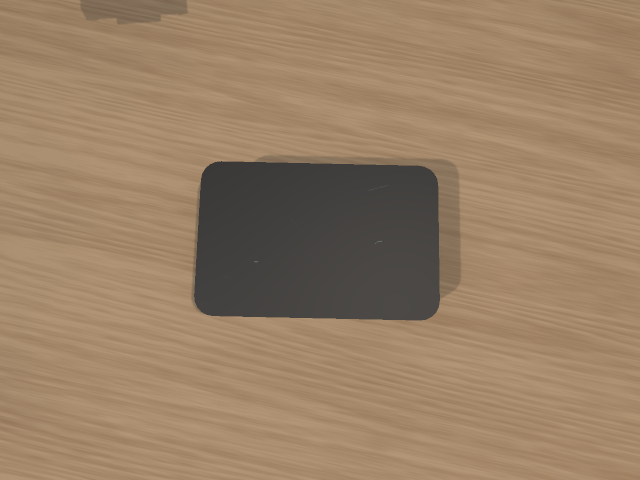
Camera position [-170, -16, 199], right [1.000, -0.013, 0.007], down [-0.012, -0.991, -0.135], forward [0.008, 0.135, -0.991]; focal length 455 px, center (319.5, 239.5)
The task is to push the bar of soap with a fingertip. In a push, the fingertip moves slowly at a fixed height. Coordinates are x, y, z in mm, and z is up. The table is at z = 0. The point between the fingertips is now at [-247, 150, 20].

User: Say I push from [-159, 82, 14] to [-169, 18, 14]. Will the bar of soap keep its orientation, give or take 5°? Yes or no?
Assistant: Yes
